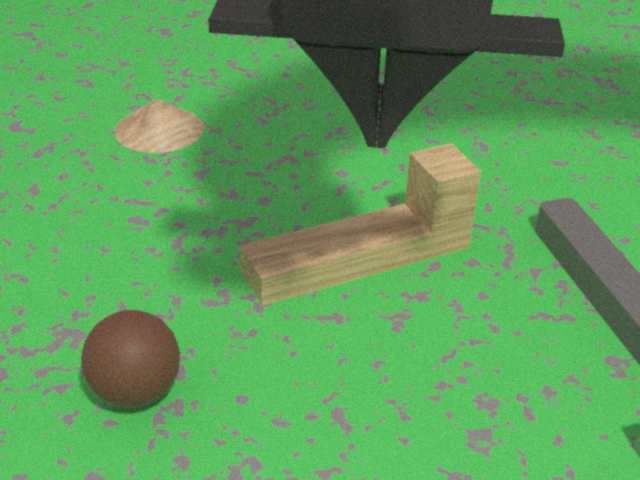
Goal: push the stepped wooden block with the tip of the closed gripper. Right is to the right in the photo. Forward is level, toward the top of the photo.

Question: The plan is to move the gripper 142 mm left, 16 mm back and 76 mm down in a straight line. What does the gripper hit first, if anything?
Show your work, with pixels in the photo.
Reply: Path of the gripper's tip: [376, 144] to [32, 308]
Height above the table: 121 mm to 45 mm
Nothing is in the way.
Answer: Nothing
